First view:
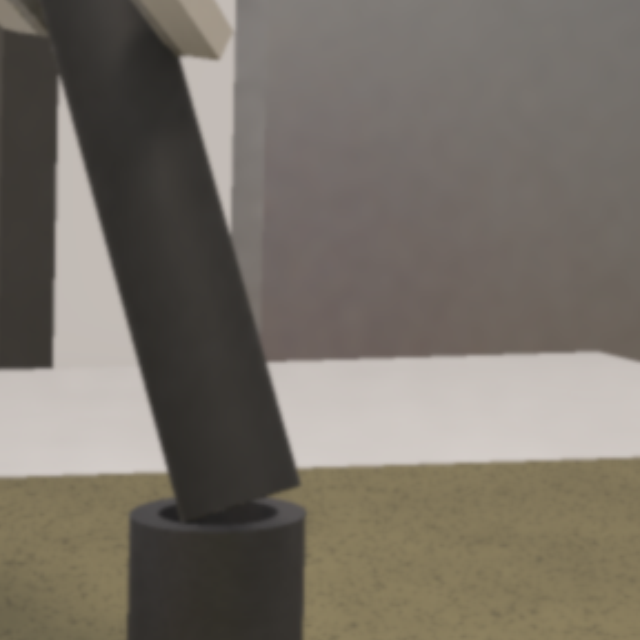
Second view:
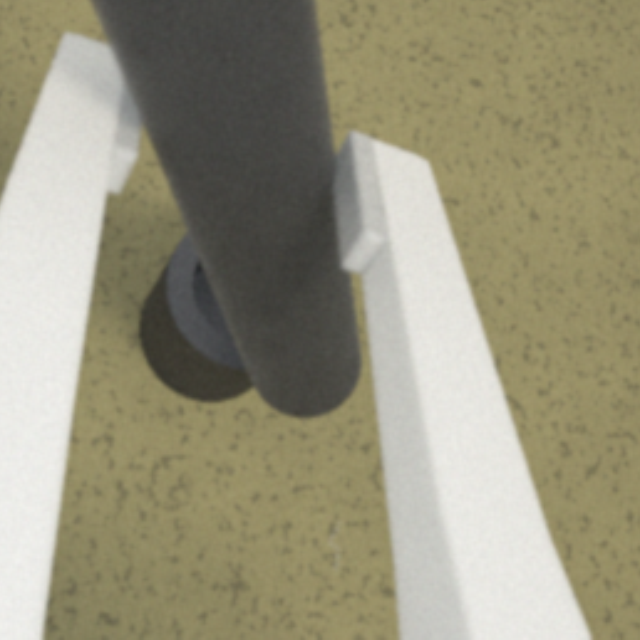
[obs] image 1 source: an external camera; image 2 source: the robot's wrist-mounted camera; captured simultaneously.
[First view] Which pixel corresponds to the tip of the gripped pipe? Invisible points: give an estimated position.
[242, 503]
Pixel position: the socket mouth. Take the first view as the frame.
[218, 512]
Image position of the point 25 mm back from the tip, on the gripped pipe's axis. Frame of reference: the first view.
[190, 319]
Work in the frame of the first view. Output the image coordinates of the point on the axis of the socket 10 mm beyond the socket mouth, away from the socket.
[220, 439]
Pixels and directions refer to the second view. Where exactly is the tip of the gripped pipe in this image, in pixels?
[305, 360]
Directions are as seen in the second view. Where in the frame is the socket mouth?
[247, 286]
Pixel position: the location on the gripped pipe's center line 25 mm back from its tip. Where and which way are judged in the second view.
[288, 299]
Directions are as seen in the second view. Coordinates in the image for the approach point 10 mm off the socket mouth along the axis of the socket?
[263, 268]
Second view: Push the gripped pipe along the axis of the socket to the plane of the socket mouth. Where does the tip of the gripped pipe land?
[297, 366]
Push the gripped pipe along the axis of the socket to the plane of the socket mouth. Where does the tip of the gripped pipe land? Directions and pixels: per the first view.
[241, 533]
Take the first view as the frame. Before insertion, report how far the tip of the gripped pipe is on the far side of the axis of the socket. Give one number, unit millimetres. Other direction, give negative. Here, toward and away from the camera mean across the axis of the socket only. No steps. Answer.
-13.0
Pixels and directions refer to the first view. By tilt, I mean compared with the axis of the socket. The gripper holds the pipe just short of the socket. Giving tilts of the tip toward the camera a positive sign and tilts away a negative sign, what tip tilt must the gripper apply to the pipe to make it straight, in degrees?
-12.8°
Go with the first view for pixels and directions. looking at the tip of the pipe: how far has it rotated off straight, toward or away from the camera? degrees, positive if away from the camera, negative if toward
-12.8°
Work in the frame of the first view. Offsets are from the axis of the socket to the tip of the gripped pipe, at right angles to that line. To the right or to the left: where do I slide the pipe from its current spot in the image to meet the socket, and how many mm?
To the left, 3.1 mm
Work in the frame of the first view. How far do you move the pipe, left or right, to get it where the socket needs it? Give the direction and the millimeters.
3.1 mm left
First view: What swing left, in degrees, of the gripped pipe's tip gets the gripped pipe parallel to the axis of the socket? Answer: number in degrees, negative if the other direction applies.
16.7
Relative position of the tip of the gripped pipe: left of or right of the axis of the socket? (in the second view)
right
